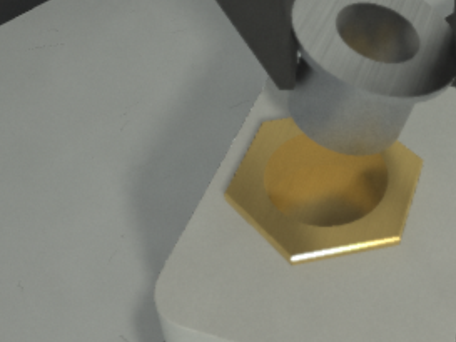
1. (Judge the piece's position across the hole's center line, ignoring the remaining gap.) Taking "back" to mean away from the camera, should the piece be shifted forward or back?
forward
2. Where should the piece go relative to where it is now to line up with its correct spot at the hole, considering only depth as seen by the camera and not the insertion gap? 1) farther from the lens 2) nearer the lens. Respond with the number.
2
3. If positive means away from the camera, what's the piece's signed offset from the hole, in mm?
+9.3 mm
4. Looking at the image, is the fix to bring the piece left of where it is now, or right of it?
The fix is to bring it left.
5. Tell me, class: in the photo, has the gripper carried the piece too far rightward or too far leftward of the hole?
It has carried it too far rightward.
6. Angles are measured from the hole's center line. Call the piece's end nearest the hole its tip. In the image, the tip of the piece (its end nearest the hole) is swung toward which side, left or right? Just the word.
left
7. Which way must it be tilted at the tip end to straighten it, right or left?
right
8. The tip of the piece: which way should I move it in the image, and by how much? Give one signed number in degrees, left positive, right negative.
-15°
